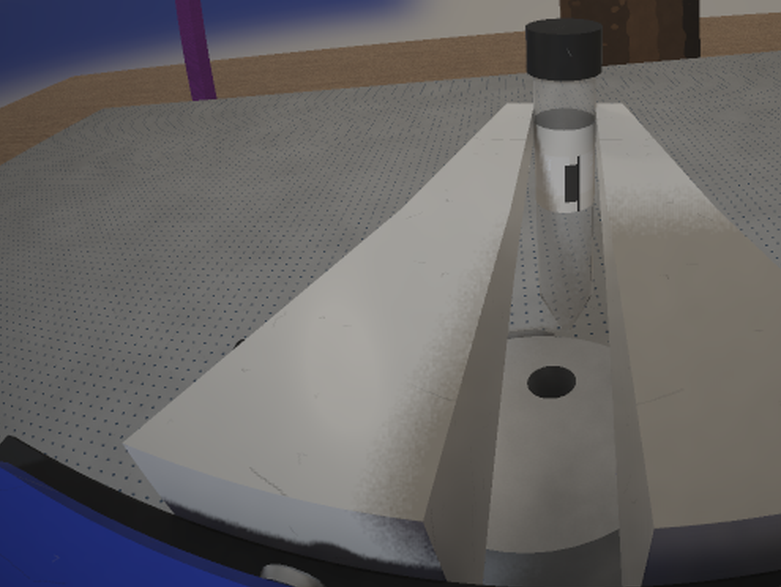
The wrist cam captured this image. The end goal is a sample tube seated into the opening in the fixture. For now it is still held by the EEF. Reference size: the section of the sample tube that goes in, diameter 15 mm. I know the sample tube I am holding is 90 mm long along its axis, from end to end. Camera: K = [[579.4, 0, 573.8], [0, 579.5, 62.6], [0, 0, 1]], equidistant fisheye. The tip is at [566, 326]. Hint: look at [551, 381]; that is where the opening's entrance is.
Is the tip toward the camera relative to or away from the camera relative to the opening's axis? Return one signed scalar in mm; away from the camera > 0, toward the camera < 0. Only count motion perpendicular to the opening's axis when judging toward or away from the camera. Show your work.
Tip at [566, 326], opening at [551, 381]
Gap along the axis ≈ 38.8 mm
Pushed straight in, it lands at [574, 411]
Its miss has a component of 31.6 px toward the camera
Scale that way ≈ 2.0 px/mm
Offset = 31.6 / 2.0 = 15.8 mm
=> -15.8
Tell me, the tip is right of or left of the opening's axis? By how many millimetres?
Right, 6.5 mm
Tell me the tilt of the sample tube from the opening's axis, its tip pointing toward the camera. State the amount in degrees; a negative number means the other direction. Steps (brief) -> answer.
If it were straight, the sample tube would be seen about 51° from end-on
It's seen about 48° from end-on
Its back end leans 51 - 48 = 3° toward the camera, so its tip points away from the camera
=> -3
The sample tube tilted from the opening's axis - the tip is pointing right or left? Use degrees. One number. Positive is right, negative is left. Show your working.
Tip at [566, 326]
50 mm back along its center line: [564, 178]
If it were straight, that would be at [553, 175]
The difference has a component of 10.8 px right
At about 3.9 px/mm, that's 10.8 / 3.9 = 2.8 mm
Its back end leans asin(2.8 / 50) = 3° that way, so its tip points left
=> -3
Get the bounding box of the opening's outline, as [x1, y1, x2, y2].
[527, 365, 576, 398]
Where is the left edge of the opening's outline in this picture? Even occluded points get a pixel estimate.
[527, 383]
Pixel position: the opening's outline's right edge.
[576, 379]
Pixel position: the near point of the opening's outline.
[553, 398]
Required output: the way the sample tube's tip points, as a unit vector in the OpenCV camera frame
[0.00, 0.96, 0.27]
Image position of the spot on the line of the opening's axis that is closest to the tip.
[541, 297]
